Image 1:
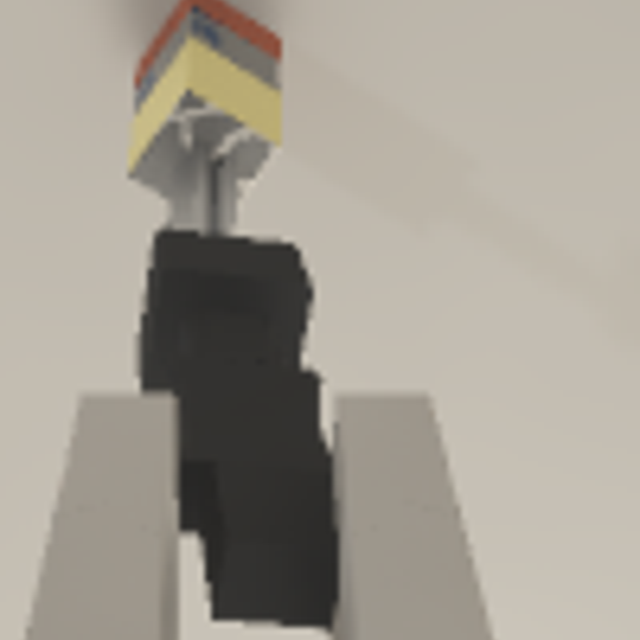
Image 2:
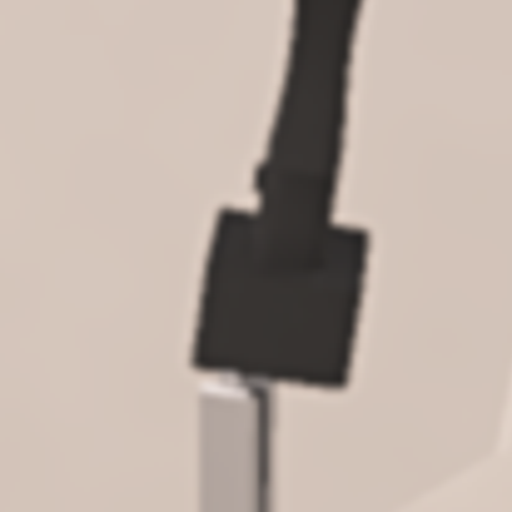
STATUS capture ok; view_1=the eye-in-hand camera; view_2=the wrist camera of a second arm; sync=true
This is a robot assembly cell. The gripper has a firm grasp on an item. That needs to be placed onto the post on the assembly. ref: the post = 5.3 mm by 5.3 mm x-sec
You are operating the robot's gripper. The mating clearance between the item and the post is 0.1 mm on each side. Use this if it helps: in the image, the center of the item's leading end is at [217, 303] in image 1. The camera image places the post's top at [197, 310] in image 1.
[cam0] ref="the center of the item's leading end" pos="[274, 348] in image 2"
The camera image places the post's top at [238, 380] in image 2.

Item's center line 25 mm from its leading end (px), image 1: [243, 418]
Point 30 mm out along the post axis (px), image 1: [189, 485]
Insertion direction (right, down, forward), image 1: [0.00, -0.59, 0.81]
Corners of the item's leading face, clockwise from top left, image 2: [204, 304], [355, 326], [347, 394], [188, 371]
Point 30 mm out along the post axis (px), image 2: [242, 65]
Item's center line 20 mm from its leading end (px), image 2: [305, 147]
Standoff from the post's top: 3.8 mm
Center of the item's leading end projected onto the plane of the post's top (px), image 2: [273, 387]
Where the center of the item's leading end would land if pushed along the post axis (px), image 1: [217, 283]

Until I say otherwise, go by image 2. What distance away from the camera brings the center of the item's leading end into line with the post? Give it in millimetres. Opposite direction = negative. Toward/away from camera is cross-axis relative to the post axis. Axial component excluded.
1.7

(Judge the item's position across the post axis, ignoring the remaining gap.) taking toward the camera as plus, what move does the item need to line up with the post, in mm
-1.7 mm

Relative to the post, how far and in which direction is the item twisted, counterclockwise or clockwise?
It's twisted 24° counterclockwise.

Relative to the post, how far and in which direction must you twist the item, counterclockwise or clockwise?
Twist it 24° clockwise.

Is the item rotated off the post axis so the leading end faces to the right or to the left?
Left

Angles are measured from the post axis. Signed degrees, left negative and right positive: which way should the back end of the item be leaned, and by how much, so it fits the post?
-7°

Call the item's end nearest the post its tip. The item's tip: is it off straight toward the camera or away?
Away, by 5°.

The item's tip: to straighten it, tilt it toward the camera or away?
Toward, by 5°.

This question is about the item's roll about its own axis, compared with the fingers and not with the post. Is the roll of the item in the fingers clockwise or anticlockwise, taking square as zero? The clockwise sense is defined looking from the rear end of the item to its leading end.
Clockwise

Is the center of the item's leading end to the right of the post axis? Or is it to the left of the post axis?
Right

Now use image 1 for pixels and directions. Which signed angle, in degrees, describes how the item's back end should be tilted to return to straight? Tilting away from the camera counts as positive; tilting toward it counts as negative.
+7°

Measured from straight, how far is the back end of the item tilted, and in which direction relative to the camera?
7°, toward the camera
